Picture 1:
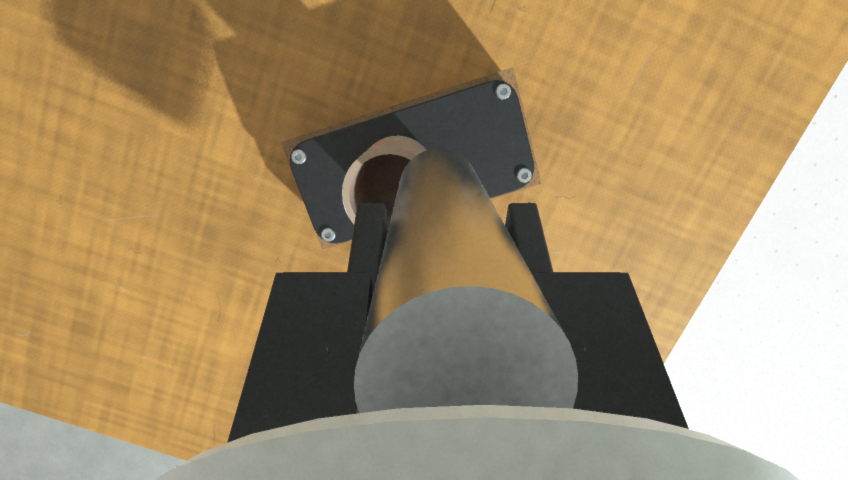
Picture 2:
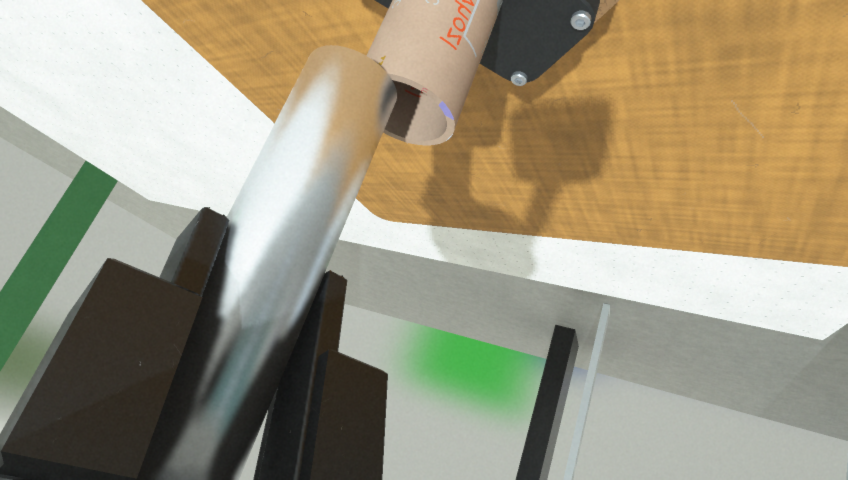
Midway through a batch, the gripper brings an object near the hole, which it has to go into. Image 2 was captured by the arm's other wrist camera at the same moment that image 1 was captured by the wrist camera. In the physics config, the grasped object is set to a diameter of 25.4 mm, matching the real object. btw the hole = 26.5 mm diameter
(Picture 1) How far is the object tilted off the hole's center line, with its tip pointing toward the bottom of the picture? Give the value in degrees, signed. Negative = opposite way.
-2.1
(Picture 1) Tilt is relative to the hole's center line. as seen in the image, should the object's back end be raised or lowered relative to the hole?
it should be raised.
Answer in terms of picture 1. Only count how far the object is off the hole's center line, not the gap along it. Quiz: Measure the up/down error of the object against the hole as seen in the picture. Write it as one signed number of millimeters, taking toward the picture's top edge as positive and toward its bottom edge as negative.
+2 mm
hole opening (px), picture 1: x=389, y=195
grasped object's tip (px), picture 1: x=438, y=188
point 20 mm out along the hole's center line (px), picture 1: x=385, y=208
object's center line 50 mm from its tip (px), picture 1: x=445, y=234
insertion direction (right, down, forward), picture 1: [0.00, -0.29, 0.96]
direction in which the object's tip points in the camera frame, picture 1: [0.00, -0.32, 0.95]
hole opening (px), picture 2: x=402, y=112
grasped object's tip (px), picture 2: x=352, y=82
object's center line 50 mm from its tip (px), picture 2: x=276, y=246
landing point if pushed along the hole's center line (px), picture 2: x=353, y=80
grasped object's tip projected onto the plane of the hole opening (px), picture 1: x=438, y=187
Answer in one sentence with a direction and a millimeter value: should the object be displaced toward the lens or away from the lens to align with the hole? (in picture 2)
It should be displaced 3 mm away from the lens.
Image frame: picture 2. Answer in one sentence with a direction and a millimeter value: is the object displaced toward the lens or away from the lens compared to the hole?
It is displaced 3 mm toward the lens.
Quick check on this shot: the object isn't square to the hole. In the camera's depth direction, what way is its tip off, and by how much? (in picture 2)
Away from the camera, 2.0°
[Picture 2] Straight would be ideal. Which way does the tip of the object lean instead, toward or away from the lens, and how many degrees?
Away from the lens, 2.0°
